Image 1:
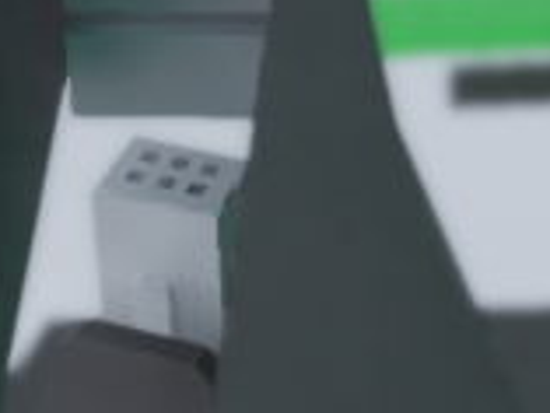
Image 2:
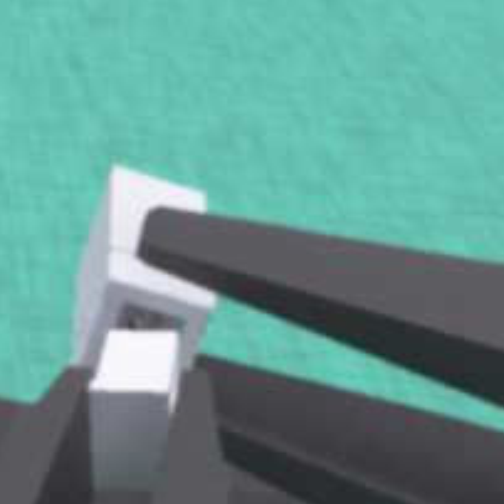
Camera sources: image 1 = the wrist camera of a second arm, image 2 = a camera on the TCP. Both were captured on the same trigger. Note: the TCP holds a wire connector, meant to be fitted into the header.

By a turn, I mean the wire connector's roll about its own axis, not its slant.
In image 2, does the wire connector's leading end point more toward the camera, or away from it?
Away

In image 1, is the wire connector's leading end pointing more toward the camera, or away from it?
Toward

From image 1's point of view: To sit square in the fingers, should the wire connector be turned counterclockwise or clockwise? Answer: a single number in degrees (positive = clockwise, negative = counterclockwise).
0
